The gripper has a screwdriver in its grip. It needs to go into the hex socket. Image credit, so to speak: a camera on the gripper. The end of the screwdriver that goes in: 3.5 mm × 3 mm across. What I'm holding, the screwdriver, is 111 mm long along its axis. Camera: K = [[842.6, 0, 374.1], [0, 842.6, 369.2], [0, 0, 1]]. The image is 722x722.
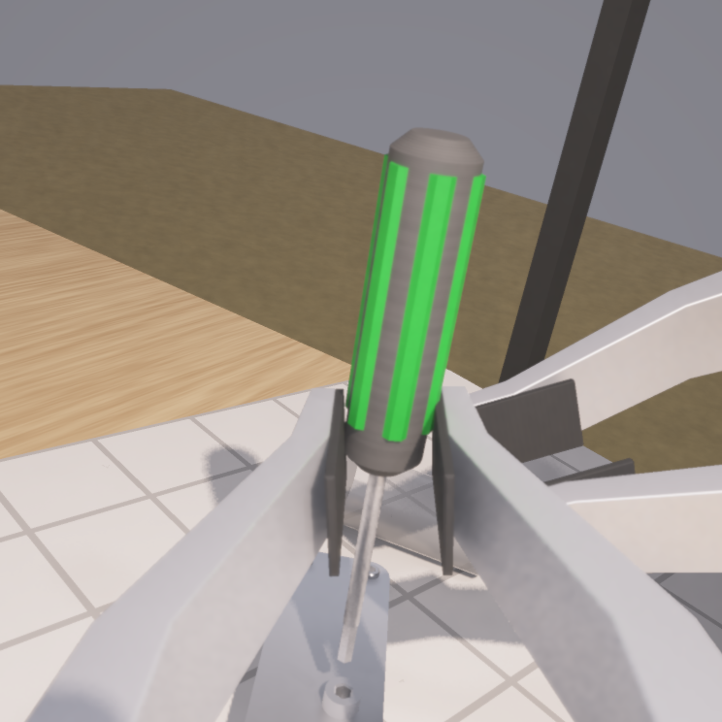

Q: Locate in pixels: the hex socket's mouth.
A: (343, 690)
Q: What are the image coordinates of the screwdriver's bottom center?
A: (344, 658)
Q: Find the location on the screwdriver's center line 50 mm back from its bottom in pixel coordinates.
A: (380, 459)
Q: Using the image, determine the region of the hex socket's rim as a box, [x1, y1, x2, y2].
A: [335, 684, 351, 697]
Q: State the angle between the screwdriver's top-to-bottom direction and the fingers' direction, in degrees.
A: 89°
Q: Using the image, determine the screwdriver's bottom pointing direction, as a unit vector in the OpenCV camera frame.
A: [-0.15, 0.90, 0.41]
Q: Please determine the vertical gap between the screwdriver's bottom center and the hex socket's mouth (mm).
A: 9.0 mm
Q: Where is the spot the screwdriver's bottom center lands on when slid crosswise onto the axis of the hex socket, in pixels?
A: (350, 659)
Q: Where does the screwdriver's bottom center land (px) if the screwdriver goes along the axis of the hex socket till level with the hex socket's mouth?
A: (337, 689)
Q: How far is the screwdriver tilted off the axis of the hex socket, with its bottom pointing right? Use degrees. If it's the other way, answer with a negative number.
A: 2
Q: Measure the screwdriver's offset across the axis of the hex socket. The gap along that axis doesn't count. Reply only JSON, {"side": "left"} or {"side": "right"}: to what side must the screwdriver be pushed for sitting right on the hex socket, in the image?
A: {"side": "right"}
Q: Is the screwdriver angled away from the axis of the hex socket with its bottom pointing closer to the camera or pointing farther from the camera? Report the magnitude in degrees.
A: Farther, 1°
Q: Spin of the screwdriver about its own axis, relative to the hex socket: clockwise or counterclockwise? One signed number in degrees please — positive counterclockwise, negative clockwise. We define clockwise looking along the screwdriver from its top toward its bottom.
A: 2
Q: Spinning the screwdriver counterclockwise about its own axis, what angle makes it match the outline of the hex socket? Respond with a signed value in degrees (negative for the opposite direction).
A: -2
